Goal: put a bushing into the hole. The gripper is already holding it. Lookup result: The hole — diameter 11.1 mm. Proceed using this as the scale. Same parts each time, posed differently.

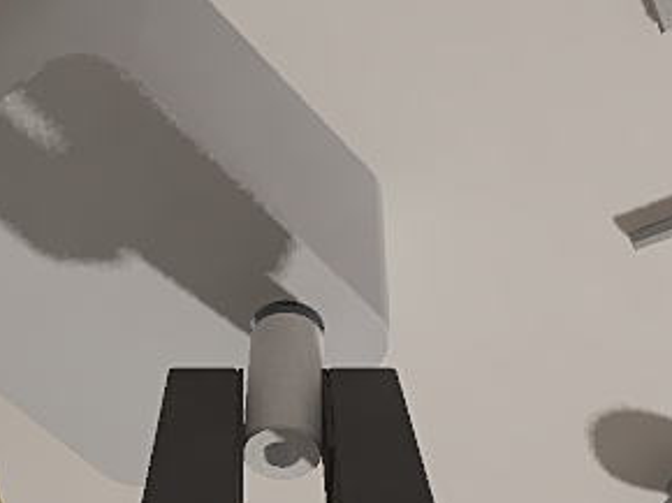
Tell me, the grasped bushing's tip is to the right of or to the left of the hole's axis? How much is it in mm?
0.0 mm

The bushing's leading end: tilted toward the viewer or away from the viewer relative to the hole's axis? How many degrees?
0 degrees

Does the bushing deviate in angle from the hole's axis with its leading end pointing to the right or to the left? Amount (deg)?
0 degrees

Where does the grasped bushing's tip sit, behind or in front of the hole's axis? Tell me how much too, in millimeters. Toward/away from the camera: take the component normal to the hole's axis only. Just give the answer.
0.0 mm
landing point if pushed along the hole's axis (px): (287, 327)
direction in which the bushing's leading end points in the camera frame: [0.06, -0.57, 0.82]
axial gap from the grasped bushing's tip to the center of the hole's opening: 2.5 mm

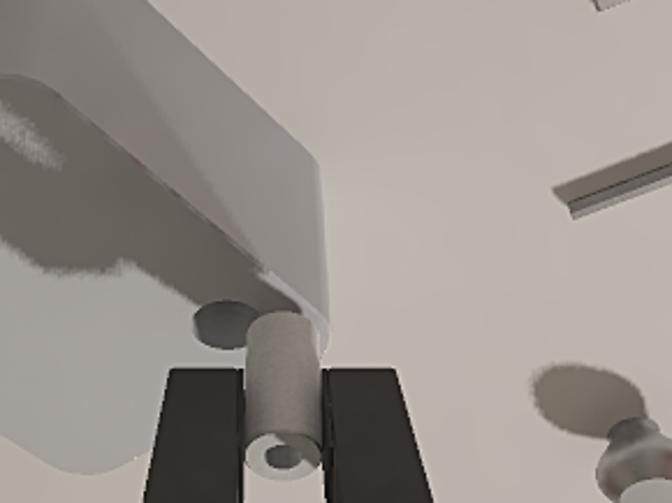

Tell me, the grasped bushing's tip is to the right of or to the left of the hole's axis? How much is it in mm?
8.3 mm right

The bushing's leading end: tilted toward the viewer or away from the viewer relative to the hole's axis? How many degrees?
3 degrees away

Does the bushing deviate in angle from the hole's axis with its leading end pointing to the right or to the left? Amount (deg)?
1 degree right

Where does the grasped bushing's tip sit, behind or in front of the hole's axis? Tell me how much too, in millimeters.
0.4 mm behind
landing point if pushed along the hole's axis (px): (282, 327)
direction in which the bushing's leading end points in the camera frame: [0.02, -0.60, 0.80]
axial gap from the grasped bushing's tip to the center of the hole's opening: 2.0 mm

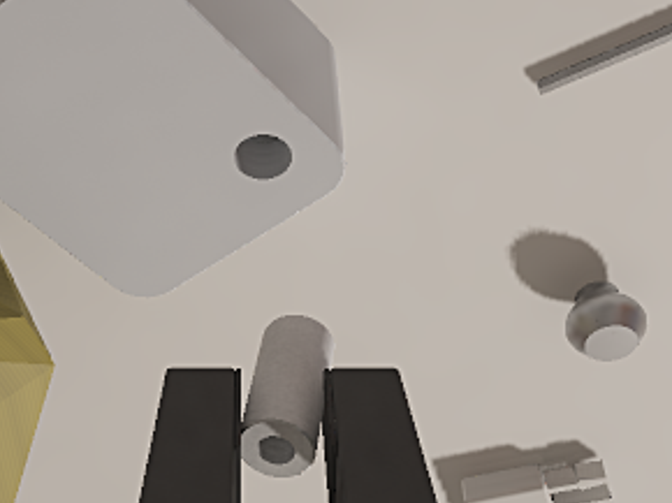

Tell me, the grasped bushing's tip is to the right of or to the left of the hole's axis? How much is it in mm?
5.1 mm right

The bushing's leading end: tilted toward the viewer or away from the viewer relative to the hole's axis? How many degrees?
8 degrees away

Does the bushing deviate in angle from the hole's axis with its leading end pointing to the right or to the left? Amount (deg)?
10 degrees right

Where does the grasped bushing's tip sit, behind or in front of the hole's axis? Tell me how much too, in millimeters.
10.1 mm in front
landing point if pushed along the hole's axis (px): (289, 114)
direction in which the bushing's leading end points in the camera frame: [0.17, -0.51, 0.84]
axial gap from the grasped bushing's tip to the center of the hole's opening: 56.0 mm

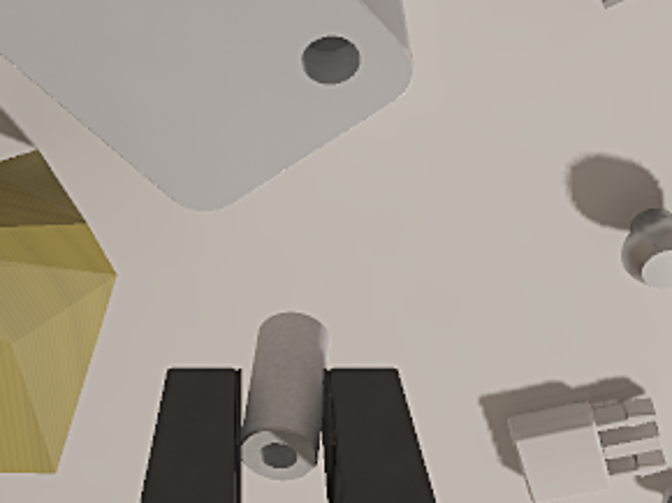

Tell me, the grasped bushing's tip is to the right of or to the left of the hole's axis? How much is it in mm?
8.9 mm left

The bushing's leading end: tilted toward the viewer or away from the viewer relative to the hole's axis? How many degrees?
3 degrees away

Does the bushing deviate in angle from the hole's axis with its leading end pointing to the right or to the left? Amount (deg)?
7 degrees right

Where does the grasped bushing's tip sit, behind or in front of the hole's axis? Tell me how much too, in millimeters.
4.3 mm behind
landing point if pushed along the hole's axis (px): (284, 82)
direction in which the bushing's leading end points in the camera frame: [0.12, -0.59, 0.80]
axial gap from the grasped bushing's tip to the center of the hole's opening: 64.3 mm

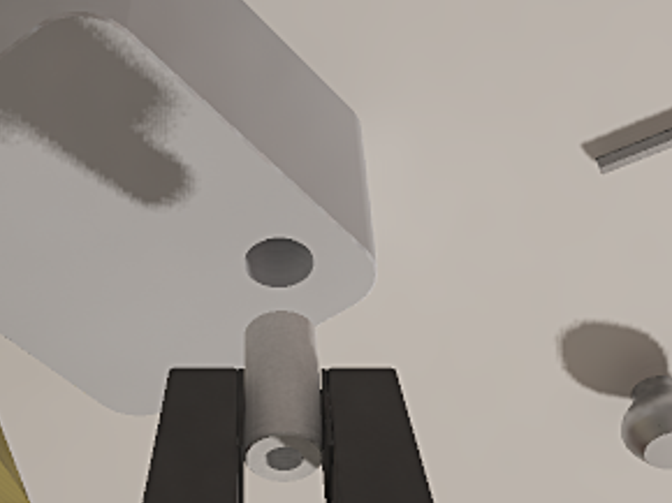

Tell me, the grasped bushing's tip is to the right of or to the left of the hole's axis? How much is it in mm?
0.0 mm

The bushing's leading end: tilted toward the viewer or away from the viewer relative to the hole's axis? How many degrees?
0 degrees

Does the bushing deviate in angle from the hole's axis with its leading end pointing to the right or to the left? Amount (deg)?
0 degrees

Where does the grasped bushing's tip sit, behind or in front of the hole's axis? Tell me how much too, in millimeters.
0.0 mm
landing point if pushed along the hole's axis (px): (278, 263)
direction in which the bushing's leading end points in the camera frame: [0.00, -0.63, 0.78]
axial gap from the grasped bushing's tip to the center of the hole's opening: 15.3 mm
